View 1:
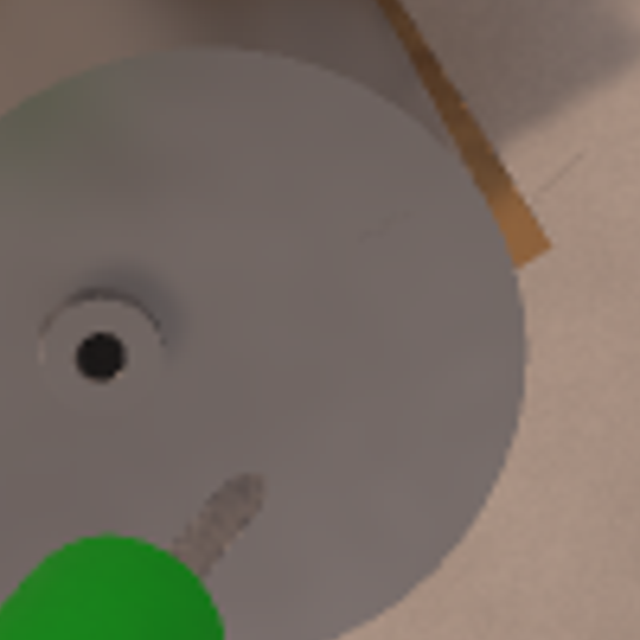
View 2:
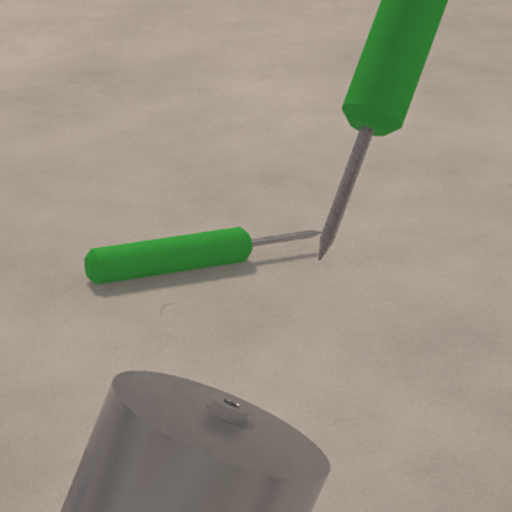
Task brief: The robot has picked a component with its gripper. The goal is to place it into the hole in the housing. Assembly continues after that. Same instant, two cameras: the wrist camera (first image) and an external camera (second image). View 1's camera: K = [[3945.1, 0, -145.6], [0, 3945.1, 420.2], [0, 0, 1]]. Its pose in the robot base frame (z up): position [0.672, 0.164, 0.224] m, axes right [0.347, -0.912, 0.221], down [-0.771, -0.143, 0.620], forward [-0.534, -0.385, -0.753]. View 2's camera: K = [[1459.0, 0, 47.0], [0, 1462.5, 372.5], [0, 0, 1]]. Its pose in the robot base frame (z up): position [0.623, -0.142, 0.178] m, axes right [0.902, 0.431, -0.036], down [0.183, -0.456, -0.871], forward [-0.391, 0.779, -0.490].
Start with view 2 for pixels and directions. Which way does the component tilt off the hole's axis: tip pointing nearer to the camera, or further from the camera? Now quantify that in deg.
nearer, 20°

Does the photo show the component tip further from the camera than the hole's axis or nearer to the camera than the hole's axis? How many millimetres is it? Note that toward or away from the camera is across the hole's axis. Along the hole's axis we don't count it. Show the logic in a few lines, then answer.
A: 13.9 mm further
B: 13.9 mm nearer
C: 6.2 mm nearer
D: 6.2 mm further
View 2: tip at (319, 260), hole at (231, 403)
View 1: tip at (260, 475), hole at (101, 358)
Let g be the gap along the axis, d the offset away from view 2's camera, and s the offset to the right in view 2
s ≈ 3.9 mm
In view 2 it looks 26.4 mm out along the axis: 0.97 g + 0.26 d = 26.4
In view 1 it looks 7.1 mm across the axis (right is positive): -0.95 d + 0.32 s = 7.1
Solving: g = 28.9 mm, d = -6.2 mm
So: C

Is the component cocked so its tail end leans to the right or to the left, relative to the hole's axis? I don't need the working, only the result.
left

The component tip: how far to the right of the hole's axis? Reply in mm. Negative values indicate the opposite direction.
3.9
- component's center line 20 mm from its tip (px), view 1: (148, 605)
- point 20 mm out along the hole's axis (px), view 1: (119, 470)
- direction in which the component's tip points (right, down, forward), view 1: [0.35, -0.29, 0.89]
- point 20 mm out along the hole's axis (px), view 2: (277, 295)
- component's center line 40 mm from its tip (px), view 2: (404, 28)
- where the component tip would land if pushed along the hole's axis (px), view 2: (249, 421)
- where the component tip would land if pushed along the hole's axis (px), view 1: (218, 311)

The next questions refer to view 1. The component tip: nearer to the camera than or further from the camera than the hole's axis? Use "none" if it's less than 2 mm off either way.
none
